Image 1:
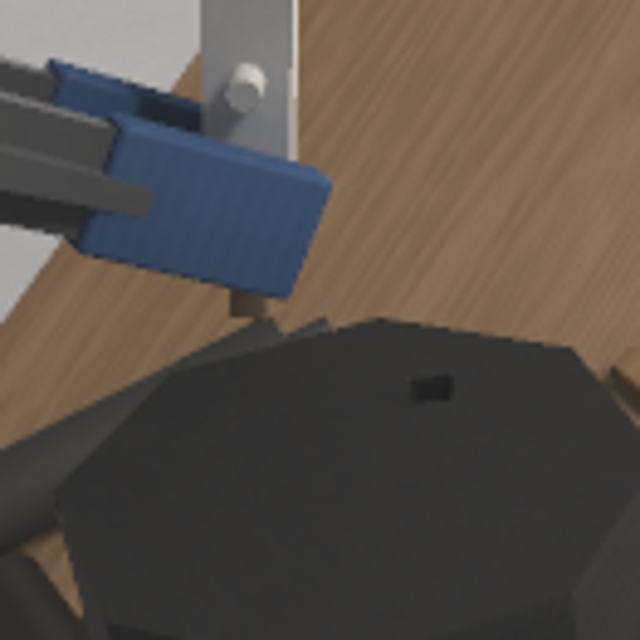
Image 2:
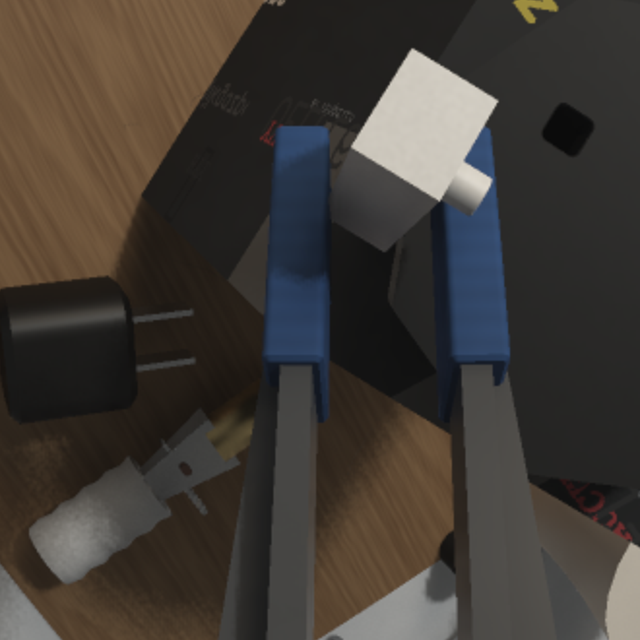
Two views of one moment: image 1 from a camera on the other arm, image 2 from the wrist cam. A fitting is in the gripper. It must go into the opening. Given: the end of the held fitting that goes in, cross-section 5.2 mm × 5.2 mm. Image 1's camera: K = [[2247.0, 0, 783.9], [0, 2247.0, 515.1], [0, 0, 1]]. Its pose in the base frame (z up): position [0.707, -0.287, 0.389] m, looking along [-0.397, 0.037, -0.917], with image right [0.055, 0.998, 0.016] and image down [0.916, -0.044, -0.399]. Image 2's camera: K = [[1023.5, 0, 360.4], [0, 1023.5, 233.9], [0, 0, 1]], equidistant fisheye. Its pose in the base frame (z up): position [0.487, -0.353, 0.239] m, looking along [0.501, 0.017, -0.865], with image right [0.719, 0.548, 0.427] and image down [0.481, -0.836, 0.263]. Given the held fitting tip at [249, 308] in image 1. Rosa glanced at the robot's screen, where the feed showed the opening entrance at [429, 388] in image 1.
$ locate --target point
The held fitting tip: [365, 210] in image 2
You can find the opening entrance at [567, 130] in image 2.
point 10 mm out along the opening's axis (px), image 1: [419, 322]
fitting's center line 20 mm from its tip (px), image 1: [250, 179]
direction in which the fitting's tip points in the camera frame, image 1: [-0.14, 0.79, 0.59]
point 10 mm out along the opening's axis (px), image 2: [582, 122]
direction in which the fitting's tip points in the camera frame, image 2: [-0.11, 0.14, 0.98]
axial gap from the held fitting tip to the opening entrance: 3 mm
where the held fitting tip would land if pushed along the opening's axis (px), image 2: [365, 210]
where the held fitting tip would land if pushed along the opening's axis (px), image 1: [253, 327]
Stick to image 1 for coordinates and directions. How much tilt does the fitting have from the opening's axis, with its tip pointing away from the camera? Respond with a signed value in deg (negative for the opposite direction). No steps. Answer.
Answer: 2.9
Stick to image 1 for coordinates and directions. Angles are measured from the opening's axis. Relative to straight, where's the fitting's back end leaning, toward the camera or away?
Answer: It's leaning toward the camera.
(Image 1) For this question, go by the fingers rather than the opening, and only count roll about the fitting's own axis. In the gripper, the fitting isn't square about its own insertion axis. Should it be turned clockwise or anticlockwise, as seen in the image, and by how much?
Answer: anticlockwise, 30.7°
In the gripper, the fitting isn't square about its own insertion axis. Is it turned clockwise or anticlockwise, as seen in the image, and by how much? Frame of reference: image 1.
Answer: clockwise, 30.7°
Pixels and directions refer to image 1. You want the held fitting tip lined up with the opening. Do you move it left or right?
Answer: right
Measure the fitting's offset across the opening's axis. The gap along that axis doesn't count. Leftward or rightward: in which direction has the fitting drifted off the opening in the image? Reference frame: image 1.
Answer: Leftward
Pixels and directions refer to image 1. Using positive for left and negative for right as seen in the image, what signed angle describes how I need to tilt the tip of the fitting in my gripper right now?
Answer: -9.3°
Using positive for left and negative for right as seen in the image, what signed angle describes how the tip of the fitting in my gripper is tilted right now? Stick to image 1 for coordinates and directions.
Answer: 9.3°
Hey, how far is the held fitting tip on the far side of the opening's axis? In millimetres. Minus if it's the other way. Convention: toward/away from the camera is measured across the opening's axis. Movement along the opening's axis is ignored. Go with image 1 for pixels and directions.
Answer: 22
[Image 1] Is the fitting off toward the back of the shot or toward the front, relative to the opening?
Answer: Toward the back
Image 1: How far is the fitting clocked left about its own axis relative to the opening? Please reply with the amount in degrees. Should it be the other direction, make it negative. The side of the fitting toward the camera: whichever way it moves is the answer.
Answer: -1.0
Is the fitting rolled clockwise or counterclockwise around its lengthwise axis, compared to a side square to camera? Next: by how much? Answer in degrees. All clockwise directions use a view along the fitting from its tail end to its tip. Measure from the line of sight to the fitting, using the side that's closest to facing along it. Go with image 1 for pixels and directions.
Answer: Unclear from this view: somewhere between 43.0° clockwise and 11.0° counterclockwise. A closer look or another angle would help.
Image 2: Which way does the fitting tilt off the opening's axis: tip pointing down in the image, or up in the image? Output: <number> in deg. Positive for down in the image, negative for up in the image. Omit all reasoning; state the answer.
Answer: 7.5
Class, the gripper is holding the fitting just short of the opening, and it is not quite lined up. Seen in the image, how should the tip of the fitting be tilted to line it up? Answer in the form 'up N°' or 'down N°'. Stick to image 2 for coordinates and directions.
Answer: up 7.5°
